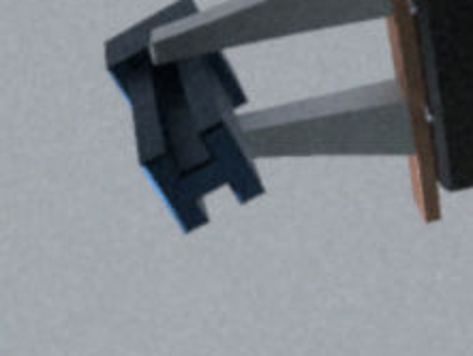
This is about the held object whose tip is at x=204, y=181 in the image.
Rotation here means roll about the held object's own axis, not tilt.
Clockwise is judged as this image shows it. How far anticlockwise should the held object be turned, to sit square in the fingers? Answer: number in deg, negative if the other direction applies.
-14.6
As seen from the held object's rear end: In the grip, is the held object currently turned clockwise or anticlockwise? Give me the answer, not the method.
Clockwise
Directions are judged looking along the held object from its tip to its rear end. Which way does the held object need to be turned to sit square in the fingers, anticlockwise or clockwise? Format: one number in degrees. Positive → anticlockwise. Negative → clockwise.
-14.6
